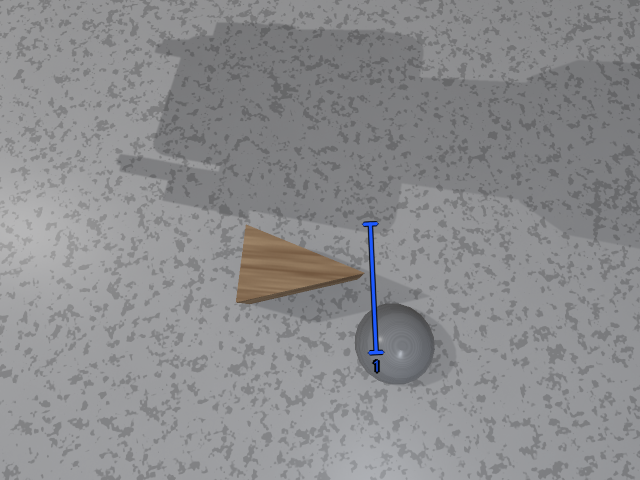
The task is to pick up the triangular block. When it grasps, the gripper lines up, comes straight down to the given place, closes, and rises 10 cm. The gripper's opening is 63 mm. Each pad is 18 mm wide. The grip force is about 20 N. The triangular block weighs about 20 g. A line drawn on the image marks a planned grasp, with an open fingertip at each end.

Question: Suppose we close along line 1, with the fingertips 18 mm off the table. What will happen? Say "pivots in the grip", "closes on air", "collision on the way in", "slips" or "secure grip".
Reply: collision on the way in
